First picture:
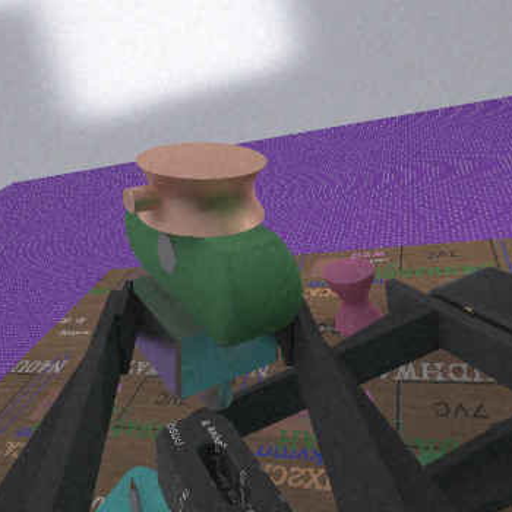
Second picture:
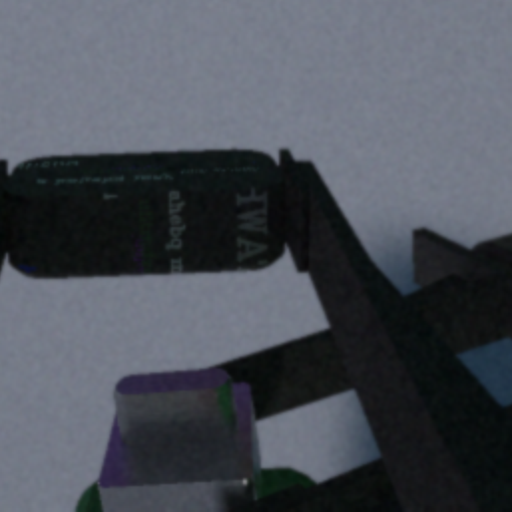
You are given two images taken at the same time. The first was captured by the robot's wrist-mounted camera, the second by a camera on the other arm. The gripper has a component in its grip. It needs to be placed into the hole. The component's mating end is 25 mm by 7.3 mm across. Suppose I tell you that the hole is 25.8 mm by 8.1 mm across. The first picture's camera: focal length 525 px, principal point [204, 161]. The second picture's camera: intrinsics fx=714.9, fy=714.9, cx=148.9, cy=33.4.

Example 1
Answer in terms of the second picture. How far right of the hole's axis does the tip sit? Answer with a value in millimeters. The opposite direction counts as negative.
1.9

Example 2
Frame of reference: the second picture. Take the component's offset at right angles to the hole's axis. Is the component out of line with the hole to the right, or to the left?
right

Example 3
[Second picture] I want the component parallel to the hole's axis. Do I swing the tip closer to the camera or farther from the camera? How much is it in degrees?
0°

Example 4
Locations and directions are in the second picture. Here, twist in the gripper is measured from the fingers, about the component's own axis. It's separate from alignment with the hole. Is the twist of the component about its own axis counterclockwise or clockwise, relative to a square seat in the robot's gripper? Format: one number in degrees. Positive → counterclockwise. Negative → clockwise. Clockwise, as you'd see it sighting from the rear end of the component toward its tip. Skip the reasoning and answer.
28

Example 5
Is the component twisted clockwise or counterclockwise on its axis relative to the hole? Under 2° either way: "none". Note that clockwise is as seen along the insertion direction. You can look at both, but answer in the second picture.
counterclockwise

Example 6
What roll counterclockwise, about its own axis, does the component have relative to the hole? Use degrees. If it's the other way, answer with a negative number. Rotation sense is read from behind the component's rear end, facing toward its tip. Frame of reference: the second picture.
8

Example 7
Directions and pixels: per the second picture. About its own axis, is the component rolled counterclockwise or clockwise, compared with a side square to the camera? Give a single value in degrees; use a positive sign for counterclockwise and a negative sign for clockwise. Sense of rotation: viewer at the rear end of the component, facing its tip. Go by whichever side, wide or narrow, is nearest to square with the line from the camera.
11

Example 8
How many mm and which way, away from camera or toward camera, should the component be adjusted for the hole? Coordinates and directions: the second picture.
6.6 mm toward the camera.

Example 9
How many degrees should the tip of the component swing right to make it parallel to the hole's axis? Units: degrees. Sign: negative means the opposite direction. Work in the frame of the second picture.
7

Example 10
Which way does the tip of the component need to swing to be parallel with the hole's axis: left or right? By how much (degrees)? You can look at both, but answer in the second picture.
right, 7°
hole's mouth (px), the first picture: [223, 469]
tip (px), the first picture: [200, 381]
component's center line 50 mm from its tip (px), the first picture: [201, 207]
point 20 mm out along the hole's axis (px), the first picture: [221, 406]
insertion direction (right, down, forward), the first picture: [0.04, 0.99, 0.17]
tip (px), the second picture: [171, 381]
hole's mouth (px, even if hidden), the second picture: [157, 252]
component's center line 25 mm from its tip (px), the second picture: [189, 490]
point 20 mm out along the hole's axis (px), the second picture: [160, 350]
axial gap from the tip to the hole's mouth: 30.6 mm
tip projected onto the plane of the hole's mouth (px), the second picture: [166, 239]
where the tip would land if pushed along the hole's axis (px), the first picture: [205, 481]

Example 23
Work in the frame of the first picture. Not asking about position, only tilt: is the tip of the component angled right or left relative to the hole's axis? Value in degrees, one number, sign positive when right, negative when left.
-2

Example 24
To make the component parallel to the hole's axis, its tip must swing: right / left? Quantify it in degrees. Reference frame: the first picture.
right, 2°
